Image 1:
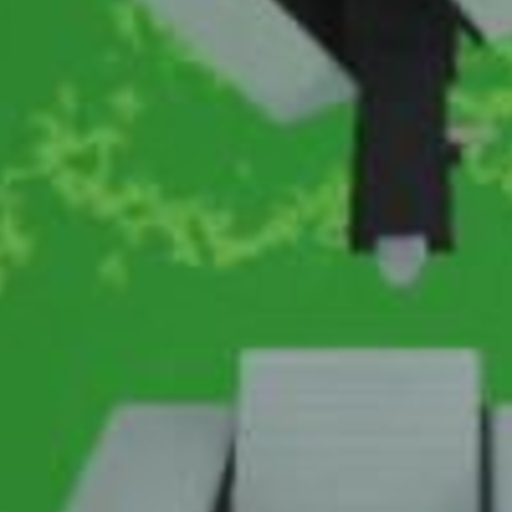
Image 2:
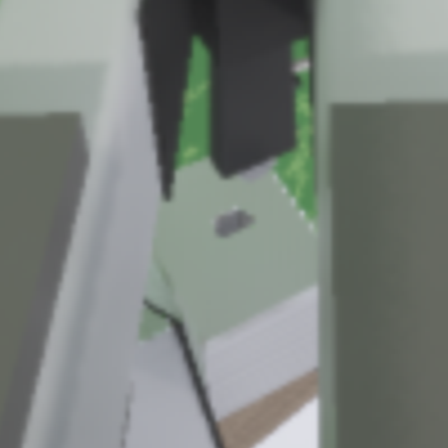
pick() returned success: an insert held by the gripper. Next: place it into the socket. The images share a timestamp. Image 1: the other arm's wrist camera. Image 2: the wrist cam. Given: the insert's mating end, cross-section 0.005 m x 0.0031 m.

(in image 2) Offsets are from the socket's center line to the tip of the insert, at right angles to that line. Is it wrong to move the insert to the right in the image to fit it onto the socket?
Yes
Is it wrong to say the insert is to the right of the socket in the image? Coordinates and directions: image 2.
No
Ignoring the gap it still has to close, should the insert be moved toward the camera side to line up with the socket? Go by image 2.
No
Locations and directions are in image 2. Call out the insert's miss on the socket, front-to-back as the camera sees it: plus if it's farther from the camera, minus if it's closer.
-2.8 mm
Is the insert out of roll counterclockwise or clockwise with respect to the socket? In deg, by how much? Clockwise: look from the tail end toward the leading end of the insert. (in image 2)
Unclear from this view: probably between 20 deg clockwise and 16 deg counterclockwise. I'd look again from closer, or from another side.
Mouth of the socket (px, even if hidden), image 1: (383, 410)
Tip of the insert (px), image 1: (400, 287)
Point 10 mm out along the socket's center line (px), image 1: (384, 318)
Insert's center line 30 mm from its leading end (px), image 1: (403, 19)
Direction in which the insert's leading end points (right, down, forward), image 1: [0.00, 0.97, -0.23]
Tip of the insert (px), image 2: (253, 175)
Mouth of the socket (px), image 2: (232, 221)
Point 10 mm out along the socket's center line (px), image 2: (228, 169)
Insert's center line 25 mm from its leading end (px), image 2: (250, 30)
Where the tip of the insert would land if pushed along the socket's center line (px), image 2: (257, 236)
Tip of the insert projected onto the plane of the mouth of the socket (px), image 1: (399, 395)
